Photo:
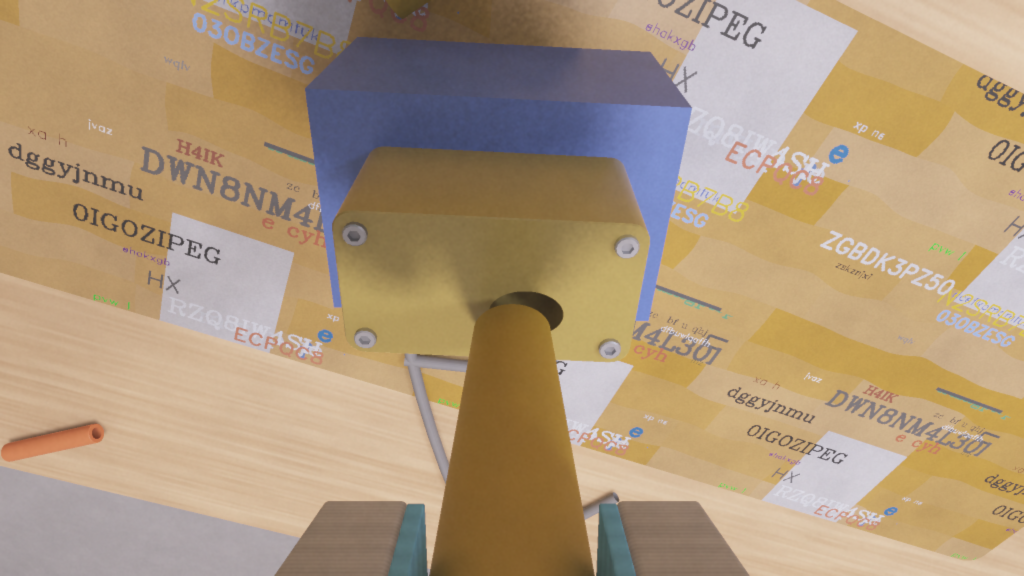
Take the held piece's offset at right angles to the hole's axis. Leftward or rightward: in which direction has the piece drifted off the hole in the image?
Leftward
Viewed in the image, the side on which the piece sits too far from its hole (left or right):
Left
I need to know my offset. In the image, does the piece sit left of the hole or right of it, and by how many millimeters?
Left of it, 3.4 mm
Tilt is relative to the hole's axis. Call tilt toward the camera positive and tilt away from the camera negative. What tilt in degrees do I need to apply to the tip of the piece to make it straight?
+18°
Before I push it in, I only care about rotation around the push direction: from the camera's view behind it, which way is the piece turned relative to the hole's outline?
Counterclockwise
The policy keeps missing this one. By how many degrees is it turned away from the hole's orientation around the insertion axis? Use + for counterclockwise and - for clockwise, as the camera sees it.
3°
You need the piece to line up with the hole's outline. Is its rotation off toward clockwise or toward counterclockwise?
It's off toward counterclockwise.
